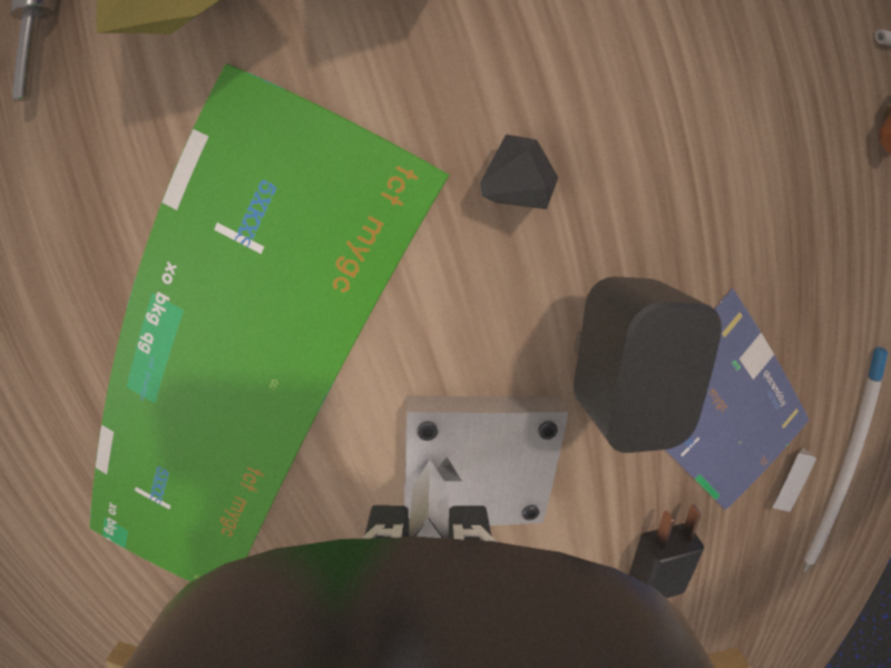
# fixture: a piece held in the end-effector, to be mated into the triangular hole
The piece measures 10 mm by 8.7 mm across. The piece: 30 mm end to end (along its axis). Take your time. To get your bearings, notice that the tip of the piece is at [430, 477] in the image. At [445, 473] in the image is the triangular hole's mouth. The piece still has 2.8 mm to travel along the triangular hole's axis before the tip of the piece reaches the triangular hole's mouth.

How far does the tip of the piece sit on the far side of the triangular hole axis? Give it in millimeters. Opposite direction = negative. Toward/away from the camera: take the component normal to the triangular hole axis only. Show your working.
Leading end at [430, 477], triangular hole at [445, 473]
Gap along the axis ≈ 2.8 mm
Pushed straight in, it lands at [429, 471]
Its miss has a component of 4.0 px nearer to the camera
Scale that way ≈ 2.71 px/mm
Offset = 4.0 / 2.71 = 1.5 mm
=> -1.5

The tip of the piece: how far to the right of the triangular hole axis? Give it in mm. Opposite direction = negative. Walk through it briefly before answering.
Leading end at [430, 477], triangular hole at [445, 473]
Gap along the axis ≈ 2.8 mm
Pushed straight in, it lands at [429, 471]
Its miss has a component of 15.5 px to the left
Scale that way ≈ 3.44 px/mm
Offset = 15.5 / 3.44 = 4.5 mm
=> -4.5

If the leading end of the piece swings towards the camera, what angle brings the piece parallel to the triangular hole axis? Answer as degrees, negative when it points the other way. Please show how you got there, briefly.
If it were straight, the piece would be seen about 37° from end-on
It's seen about 28° from end-on
Its back end leans 37 - 28 = 9° nearer to the camera, so its leading end points further from the camera
=> 9

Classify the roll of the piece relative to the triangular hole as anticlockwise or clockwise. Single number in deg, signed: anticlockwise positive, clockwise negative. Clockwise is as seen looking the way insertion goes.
3

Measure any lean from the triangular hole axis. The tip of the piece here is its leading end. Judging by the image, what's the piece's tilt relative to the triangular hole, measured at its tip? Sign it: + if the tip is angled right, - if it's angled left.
3°

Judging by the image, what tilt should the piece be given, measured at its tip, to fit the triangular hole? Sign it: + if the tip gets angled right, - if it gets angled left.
-3°

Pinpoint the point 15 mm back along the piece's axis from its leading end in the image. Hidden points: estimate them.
[429, 504]

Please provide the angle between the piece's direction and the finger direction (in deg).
0

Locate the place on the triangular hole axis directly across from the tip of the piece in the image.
[446, 479]

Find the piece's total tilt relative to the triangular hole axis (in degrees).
10
